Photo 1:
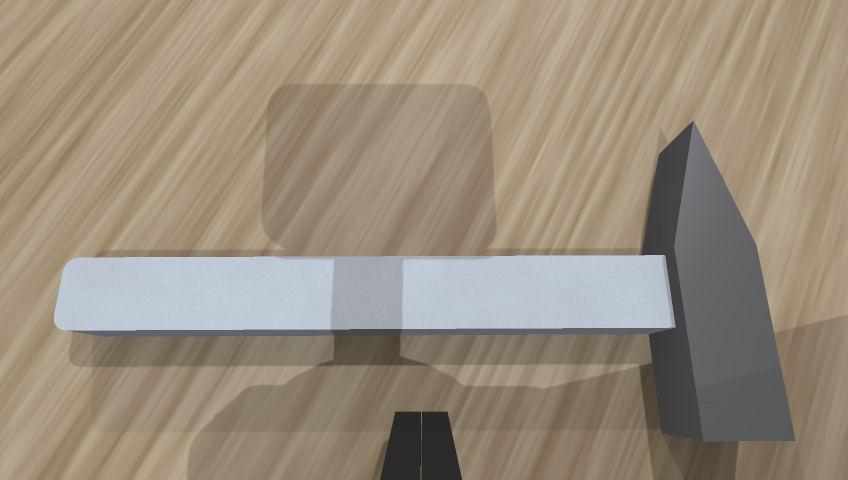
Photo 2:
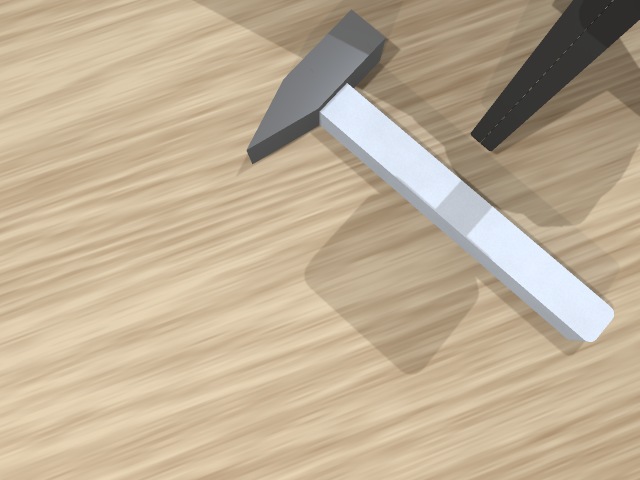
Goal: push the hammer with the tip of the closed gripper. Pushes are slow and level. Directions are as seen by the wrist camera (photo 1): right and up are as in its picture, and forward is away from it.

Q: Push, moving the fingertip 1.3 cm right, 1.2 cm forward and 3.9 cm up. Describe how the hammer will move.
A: It slides, and turns clockwise by about 15° (seen from above).
